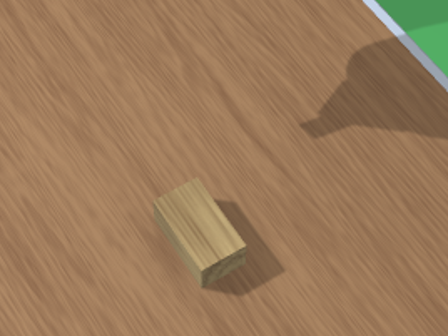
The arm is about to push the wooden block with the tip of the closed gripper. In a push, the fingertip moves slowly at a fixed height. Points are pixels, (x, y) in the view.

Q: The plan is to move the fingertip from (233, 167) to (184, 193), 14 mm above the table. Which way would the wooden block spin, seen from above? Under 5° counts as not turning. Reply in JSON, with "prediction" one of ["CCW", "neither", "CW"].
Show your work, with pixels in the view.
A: In the view, it goes mostly left.
The center of mass is at (199, 232).
The push's line passes above the center of mass.
Pushing left, above the center of mass, turns it counterclockwise.
Answer: {"prediction": "CCW"}
